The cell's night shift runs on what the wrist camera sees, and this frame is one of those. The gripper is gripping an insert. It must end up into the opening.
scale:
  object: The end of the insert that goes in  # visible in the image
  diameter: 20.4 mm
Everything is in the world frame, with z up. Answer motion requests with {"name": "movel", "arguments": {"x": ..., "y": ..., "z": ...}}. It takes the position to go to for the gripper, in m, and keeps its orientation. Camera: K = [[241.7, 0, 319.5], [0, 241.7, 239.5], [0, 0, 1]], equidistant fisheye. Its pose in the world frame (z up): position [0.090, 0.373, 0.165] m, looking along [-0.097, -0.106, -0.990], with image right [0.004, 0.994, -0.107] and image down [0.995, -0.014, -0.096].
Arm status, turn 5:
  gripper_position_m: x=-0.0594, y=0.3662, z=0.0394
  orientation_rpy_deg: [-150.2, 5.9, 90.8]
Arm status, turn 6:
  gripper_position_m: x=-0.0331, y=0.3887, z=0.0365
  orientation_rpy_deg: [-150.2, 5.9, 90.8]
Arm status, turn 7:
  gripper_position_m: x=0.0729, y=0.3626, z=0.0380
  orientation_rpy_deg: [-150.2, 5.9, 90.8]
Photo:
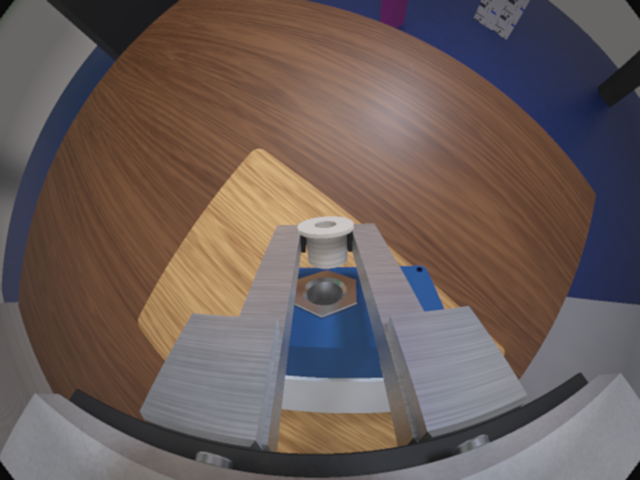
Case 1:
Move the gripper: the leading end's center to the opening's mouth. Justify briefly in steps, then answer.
Now at x=0.0729, y=0.3626, z=0.0380
Move by x=0.0177, y=-0.0027, z=-0.0120
x: 0.0729 + 0.0177 = 0.0906
y: 0.3626 - 0.0027 = 0.3599
z: 0.0380 - 0.0120 = 0.0260
Final answer: {"name": "movel", "arguments": {"x": 0.0906, "y": 0.3599, "z": 0.0260}}

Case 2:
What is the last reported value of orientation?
[-150.2, 5.9, 90.8]

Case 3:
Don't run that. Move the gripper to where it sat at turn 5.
{"name": "movel", "arguments": {"x": -0.0594, "y": 0.3662, "z": 0.0394}}
